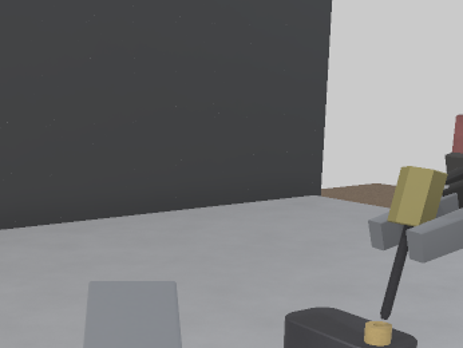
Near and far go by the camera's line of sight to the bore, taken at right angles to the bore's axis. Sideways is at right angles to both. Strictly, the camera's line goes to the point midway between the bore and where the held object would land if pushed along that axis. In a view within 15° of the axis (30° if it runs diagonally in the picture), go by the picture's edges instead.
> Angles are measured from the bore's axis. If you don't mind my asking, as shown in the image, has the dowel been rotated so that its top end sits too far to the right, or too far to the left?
Its top end sits 9° too far to the right.
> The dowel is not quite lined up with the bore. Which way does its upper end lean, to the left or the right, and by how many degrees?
To the right, 9°
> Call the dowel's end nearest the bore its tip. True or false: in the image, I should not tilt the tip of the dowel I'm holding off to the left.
True
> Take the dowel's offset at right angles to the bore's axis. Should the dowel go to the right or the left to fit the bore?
It should go to the left.
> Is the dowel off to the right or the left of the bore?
It's off to the right.
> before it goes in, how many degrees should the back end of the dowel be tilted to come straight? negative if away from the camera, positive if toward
+11°
